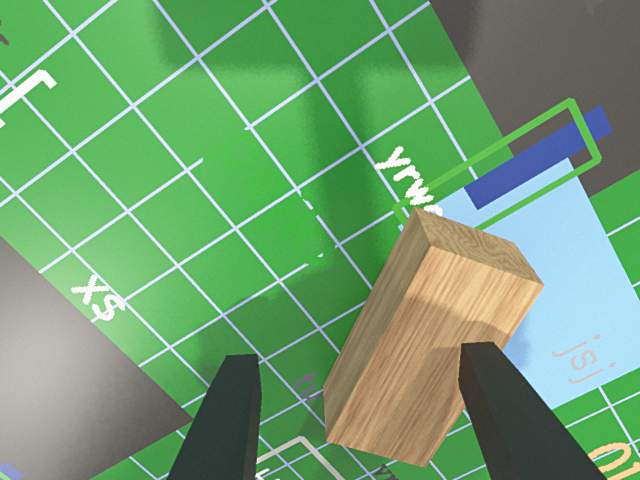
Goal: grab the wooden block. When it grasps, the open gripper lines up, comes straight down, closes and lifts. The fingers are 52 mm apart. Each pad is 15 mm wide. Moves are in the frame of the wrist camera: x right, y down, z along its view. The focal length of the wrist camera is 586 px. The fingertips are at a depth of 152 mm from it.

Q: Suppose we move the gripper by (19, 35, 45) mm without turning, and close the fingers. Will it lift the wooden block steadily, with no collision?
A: No.

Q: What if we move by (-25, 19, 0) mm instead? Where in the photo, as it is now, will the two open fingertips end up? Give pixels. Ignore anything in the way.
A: (161, 445) and (361, 435)

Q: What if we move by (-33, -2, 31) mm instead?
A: (162, 343) and (329, 335)

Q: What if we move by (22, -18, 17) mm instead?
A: (342, 295) and (521, 286)

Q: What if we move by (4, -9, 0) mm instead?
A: (275, 338) and (475, 328)

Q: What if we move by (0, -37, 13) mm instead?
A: (264, 231) and (448, 222)

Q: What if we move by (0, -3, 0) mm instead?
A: (259, 361) and (459, 350)
